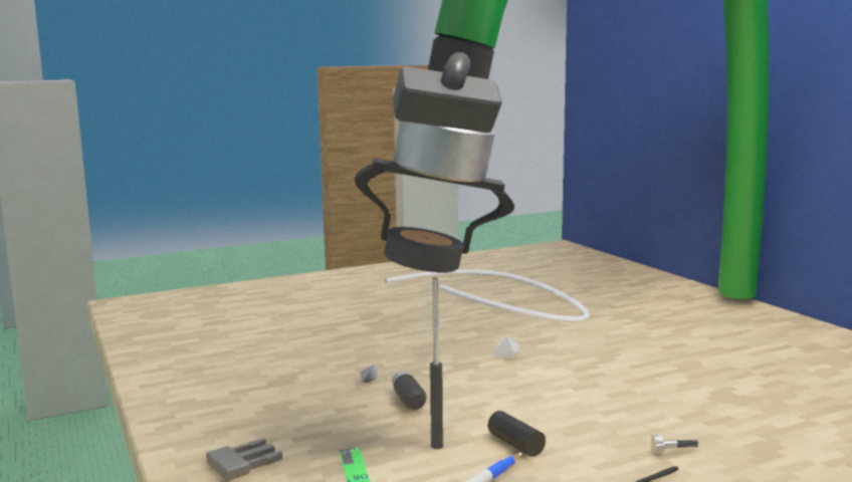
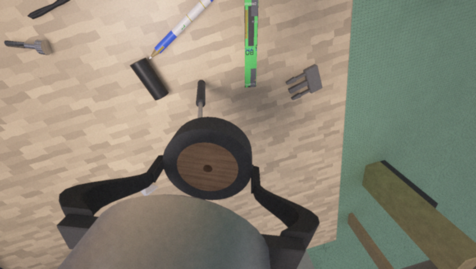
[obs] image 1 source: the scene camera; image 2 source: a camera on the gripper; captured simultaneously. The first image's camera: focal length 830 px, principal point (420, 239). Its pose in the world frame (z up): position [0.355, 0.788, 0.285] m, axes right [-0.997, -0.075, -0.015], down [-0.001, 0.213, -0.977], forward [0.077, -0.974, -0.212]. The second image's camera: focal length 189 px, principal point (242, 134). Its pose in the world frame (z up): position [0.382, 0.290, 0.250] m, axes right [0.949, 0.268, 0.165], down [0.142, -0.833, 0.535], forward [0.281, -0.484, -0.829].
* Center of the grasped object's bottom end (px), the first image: (421, 260)
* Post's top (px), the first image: (435, 278)
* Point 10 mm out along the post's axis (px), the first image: (434, 264)
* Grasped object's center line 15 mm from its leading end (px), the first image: (425, 240)
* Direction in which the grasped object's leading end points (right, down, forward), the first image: [-0.19, 0.95, 0.23]
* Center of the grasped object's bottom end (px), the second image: (212, 152)
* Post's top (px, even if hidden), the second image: (199, 138)
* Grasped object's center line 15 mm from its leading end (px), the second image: (208, 166)
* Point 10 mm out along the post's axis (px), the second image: (198, 146)
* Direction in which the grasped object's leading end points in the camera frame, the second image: [0.03, -0.49, 0.87]
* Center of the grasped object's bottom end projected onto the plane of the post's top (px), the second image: (211, 142)
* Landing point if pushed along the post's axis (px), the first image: (421, 277)
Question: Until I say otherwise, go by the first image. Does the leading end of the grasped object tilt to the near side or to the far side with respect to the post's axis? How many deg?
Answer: Far side, 1.4°
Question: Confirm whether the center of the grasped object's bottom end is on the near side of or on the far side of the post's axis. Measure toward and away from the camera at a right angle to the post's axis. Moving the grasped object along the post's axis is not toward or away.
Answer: Far side
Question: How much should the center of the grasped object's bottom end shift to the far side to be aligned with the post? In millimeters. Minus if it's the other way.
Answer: -2
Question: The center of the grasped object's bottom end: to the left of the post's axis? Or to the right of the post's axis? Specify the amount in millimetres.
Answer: Left, 10 mm
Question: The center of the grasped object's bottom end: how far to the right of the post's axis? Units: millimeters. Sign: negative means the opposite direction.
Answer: -10
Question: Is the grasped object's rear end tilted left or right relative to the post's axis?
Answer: Right
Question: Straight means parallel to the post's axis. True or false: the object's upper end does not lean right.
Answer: false
